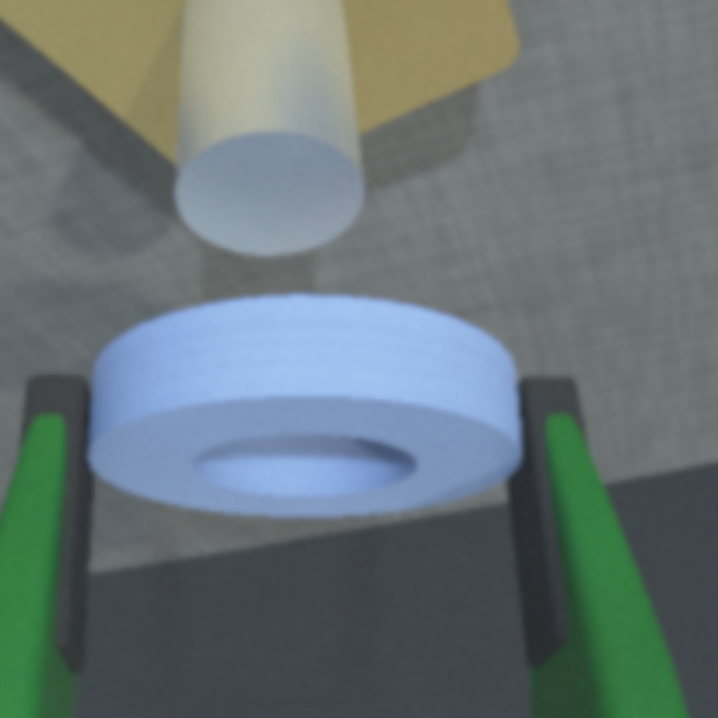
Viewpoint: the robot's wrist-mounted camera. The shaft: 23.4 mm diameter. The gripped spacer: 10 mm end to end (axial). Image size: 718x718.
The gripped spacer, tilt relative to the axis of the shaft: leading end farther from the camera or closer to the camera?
Closer
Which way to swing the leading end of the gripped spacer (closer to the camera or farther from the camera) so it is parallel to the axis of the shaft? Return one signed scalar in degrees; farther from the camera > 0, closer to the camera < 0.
10.5
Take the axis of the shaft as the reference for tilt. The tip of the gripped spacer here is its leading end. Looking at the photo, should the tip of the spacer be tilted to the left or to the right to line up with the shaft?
To the left.
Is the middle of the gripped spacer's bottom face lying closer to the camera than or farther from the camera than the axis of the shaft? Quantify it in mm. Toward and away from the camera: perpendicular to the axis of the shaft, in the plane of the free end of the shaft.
Farther, 2.6 mm
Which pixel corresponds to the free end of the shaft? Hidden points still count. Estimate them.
(270,197)
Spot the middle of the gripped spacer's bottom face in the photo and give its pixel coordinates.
(304,384)
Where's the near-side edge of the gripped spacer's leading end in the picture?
(302,293)
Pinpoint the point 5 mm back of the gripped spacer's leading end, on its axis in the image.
(304,426)
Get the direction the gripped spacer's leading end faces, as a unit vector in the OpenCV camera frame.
[0.02, -0.96, 0.28]
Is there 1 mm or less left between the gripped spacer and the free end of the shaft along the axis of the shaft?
No
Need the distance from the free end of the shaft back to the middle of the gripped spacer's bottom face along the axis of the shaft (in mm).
25.7 mm
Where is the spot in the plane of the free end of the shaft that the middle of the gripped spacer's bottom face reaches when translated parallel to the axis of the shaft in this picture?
(296,210)
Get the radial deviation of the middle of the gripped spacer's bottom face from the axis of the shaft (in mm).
4.1 mm
